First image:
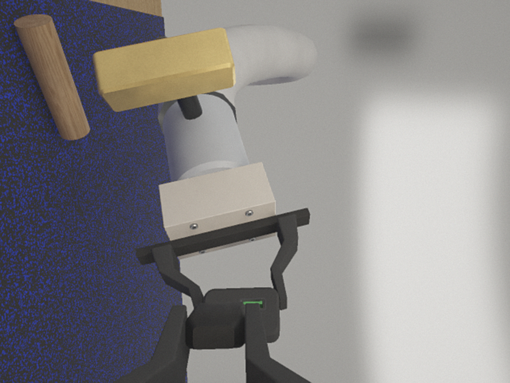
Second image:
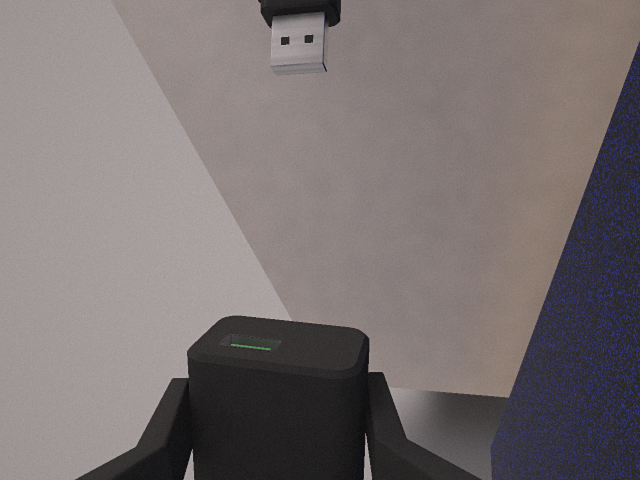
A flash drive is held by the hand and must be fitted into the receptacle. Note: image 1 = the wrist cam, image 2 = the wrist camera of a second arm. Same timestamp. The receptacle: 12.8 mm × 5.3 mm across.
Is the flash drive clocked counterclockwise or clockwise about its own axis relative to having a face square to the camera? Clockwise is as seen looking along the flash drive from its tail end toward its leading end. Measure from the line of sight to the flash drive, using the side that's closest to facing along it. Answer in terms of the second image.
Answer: clockwise
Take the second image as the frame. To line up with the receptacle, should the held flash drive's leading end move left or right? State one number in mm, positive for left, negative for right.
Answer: 11.0
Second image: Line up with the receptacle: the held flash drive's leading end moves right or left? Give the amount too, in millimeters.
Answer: left, 11.0 mm
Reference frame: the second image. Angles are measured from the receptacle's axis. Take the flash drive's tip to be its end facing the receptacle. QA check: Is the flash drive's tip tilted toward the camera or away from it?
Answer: The tip is tilted 21° toward the camera.
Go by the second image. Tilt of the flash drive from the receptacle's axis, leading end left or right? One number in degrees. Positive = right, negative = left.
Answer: -3
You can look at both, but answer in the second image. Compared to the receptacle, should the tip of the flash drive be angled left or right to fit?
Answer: Right.
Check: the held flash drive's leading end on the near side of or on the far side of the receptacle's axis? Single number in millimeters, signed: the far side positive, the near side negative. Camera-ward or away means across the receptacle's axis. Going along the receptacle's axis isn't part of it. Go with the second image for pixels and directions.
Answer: 9.2
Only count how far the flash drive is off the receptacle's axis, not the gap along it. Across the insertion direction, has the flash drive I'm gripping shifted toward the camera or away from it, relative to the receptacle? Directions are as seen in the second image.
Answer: It has shifted away from the camera.
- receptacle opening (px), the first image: (252, 304)
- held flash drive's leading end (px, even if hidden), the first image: (222, 308)
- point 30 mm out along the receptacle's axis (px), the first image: (248, 292)
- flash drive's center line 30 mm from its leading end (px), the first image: (215, 330)
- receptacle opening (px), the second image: (251, 342)
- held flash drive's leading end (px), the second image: (298, 69)
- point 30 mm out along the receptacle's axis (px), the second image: (248, 214)
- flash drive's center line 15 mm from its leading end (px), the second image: (301, 6)
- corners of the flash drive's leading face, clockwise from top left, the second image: (269, 66), (323, 62), (327, 72), (275, 76)
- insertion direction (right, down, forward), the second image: [-0.01, 0.97, 0.25]
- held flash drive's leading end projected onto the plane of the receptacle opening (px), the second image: (297, 324)
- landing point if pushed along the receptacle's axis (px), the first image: (237, 329)
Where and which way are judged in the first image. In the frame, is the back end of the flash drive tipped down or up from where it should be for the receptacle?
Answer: down
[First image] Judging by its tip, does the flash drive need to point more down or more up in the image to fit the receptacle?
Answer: down
